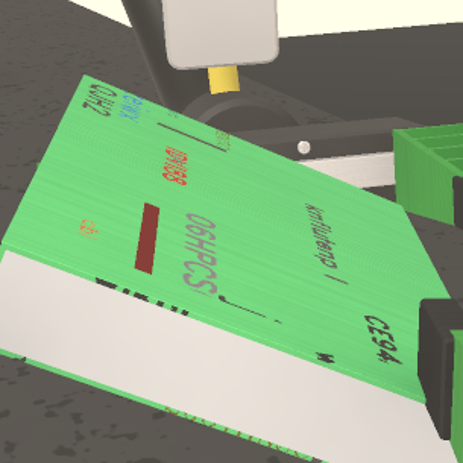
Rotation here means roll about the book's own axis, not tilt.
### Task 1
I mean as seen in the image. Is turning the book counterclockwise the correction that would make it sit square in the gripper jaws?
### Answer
yes
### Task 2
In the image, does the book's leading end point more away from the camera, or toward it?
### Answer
away
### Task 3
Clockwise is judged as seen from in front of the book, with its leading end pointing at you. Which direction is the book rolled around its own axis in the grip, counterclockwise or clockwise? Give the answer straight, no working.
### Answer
counterclockwise
